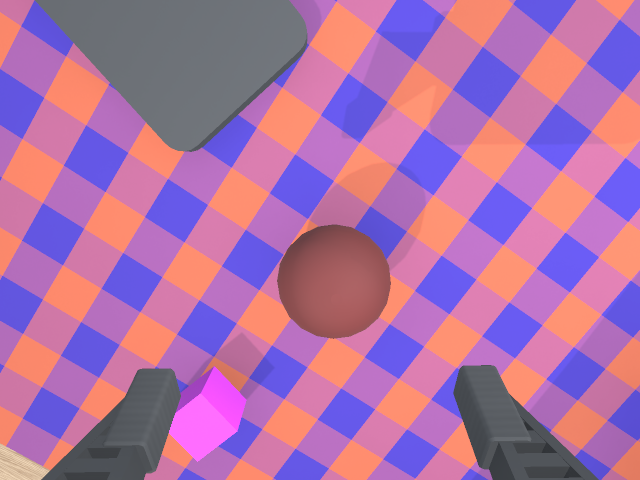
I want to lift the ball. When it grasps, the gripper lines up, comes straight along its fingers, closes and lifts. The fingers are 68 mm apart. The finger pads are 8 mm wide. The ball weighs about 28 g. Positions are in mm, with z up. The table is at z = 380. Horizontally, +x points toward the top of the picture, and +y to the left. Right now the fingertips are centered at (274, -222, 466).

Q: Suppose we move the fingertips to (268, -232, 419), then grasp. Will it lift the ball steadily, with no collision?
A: No
